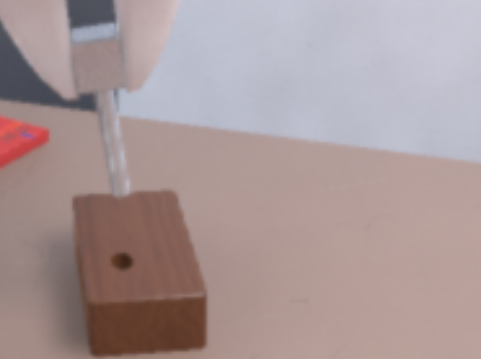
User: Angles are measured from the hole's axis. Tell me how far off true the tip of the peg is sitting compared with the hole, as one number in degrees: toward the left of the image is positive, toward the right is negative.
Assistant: -7.8°
